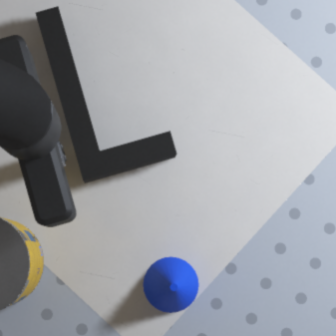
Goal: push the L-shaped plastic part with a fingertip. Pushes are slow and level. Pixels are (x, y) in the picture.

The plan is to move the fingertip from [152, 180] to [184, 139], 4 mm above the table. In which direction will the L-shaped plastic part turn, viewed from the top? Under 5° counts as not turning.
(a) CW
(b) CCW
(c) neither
b
